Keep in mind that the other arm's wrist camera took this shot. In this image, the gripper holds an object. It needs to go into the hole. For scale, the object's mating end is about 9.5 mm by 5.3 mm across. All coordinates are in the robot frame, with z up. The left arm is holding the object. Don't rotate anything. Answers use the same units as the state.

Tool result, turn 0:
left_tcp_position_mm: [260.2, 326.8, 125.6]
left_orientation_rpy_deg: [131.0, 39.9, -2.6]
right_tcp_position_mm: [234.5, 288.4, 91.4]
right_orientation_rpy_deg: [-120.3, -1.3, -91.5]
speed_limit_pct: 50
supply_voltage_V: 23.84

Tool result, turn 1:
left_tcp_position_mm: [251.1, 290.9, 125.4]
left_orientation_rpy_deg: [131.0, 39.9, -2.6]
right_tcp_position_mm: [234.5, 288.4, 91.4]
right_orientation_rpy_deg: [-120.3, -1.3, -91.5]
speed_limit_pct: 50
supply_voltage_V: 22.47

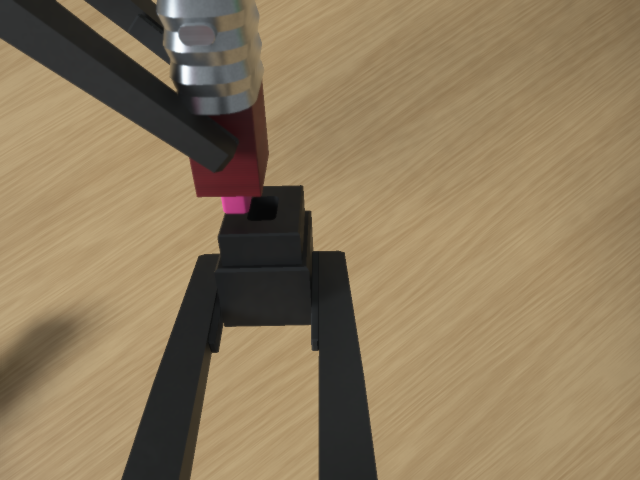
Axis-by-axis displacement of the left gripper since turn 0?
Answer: [-9.1, -35.9, -0.2]
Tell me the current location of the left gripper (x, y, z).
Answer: [251.1, 290.9, 125.4]
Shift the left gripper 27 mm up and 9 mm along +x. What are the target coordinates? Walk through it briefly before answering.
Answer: Now at [251.1, 290.9, 125.4]
Move by [9.0, 0.0, 27.0]
x: 251.1 + 9.0 = 260.1
y: 290.9 + 0.0 = 290.9
z: 125.4 + 27.0 = 152.4
So: [260.1, 290.9, 152.4]
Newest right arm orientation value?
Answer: [-120.3, -1.3, -91.5]
